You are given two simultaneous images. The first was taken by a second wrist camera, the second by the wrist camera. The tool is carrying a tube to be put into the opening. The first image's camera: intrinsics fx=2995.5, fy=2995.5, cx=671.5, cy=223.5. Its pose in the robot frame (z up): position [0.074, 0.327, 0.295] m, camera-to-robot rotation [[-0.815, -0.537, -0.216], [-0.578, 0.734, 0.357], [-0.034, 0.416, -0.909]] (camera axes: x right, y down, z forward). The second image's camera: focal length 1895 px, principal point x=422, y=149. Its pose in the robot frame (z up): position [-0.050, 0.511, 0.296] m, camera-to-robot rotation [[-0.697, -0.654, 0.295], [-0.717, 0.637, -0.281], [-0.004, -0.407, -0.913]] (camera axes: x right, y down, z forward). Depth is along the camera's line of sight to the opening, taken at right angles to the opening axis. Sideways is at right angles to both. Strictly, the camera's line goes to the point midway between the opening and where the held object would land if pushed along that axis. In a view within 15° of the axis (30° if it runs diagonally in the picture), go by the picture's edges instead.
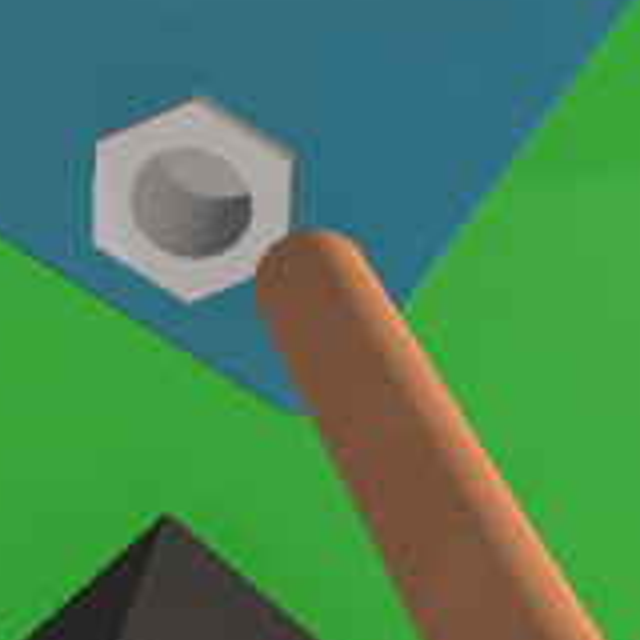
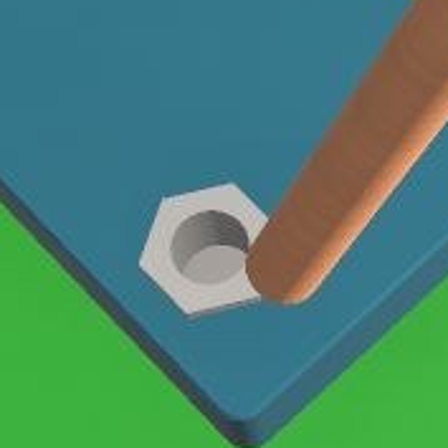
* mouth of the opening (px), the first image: x=191, y=203
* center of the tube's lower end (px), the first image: x=311, y=285
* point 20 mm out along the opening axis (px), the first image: x=153, y=289
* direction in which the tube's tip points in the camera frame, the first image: [-0.29, -0.30, 0.91]
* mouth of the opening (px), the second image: x=210, y=247
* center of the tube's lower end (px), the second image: x=283, y=267
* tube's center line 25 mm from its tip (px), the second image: x=331, y=200
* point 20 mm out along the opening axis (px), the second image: x=195, y=198
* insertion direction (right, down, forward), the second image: [0.00, 0.41, 0.91]
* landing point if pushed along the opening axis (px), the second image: x=287, y=288
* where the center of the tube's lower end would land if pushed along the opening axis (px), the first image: x=323, y=246
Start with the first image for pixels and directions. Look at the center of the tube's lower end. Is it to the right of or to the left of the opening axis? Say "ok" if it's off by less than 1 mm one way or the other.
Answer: right
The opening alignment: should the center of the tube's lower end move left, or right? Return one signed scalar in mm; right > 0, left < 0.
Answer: -14.0
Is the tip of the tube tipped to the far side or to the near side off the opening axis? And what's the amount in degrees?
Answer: 13° to the far side
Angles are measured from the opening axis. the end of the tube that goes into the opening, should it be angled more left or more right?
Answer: right
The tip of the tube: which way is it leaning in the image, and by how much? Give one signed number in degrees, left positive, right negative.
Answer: 15°
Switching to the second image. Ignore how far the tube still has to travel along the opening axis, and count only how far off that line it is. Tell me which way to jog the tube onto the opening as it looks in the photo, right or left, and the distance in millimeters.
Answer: Left, 10.0 millimeters
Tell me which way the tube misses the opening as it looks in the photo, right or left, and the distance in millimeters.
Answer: Right, 10.0 millimeters
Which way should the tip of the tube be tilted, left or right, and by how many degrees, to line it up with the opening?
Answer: Right, 19 degrees
